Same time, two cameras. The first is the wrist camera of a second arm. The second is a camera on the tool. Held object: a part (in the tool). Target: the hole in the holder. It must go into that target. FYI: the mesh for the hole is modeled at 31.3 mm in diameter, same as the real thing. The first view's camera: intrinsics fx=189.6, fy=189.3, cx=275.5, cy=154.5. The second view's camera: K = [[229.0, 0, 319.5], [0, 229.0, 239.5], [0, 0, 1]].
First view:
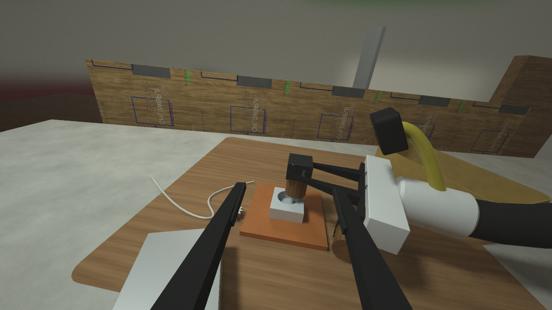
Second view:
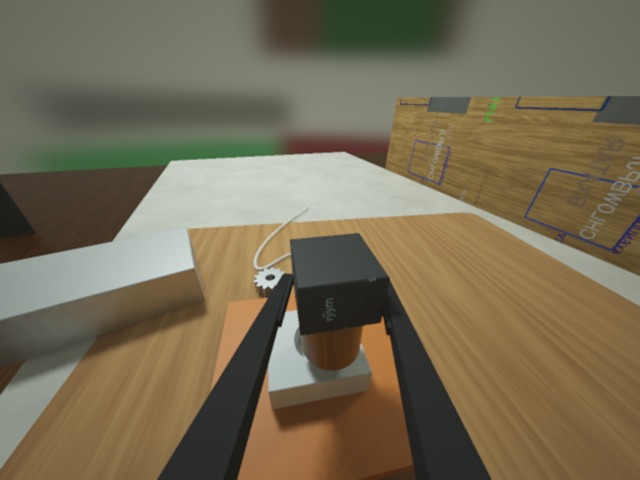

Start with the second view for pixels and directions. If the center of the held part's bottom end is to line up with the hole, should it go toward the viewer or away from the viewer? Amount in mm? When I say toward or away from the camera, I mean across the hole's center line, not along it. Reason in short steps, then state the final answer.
The second view: tip at x=330, y=341, hole at x=321, y=337
The first view: tip at x=295, y=192, hole at x=287, y=197
Let g be the gap along the axis, d the offset away from the second view's camera, and s the offset to the right in the second view
s ≈ 5.2 mm
In the second view it looks -1.5 mm out along the axis: 0.58 g + 0.81 d - 0.03 s = -1.5
In the first view it looks 9.3 mm out along the axis: 0.8 g + 0.14 d + 0.58 s = 9.3
Solving: g = 9.3 mm, d = -8.3 mm
Answer: away, 8.3 mm
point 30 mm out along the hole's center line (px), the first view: x=290, y=180
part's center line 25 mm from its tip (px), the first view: x=297, y=177
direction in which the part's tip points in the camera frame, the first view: [-0.09, 0.89, 0.44]
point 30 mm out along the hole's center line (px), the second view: x=322, y=300
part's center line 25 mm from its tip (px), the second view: x=331, y=307
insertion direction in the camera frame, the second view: [-0.02, 0.85, 0.52]
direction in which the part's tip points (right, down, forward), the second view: [0.00, 0.86, 0.52]
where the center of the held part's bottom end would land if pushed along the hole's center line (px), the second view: x=329, y=351
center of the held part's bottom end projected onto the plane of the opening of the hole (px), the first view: x=294, y=197
